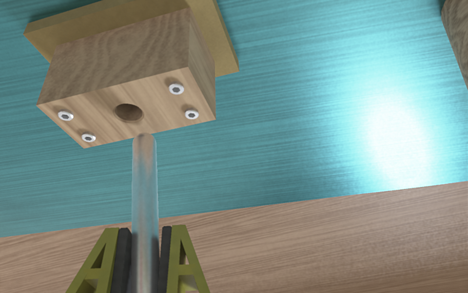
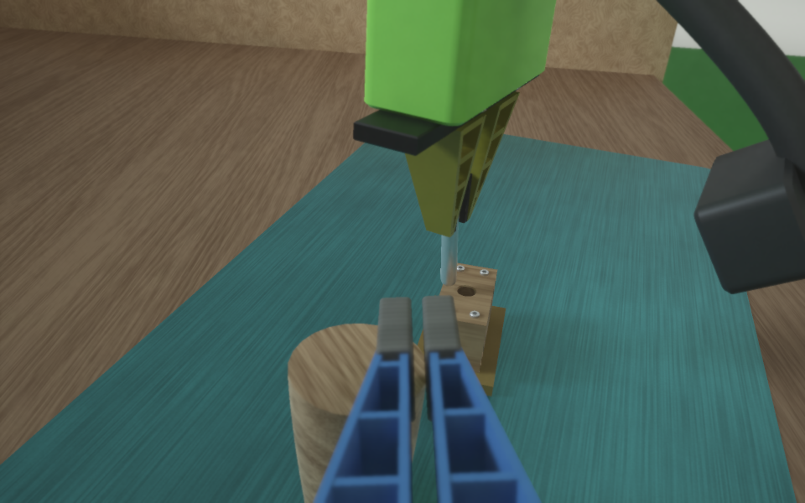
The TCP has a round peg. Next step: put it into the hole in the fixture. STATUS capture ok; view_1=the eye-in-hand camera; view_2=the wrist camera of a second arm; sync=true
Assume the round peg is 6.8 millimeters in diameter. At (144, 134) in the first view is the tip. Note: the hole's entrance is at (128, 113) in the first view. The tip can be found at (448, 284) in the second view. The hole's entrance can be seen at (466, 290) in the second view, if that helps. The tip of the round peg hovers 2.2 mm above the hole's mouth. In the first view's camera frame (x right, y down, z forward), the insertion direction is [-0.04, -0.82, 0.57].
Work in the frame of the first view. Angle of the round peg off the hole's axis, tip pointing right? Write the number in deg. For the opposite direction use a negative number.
-6
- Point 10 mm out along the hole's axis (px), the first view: (124, 142)
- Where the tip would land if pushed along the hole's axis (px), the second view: (448, 288)
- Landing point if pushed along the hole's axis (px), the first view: (145, 128)
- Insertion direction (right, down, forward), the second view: [-0.06, 0.86, 0.50]
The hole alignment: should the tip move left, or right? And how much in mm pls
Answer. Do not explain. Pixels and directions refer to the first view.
Left, 5 mm
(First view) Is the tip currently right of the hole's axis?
Yes
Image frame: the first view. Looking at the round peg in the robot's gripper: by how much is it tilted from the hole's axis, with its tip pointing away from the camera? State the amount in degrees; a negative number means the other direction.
0
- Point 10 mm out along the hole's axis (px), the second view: (468, 271)
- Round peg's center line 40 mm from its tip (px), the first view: (145, 270)
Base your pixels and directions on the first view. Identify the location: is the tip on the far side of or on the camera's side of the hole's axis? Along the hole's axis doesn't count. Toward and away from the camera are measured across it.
Far side
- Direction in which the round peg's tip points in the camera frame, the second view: [0.02, 0.83, 0.56]
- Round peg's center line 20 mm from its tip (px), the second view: (449, 246)
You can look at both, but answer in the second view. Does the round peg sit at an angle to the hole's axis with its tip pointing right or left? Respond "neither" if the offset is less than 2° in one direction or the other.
Right
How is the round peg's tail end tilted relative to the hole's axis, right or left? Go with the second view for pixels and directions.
Left
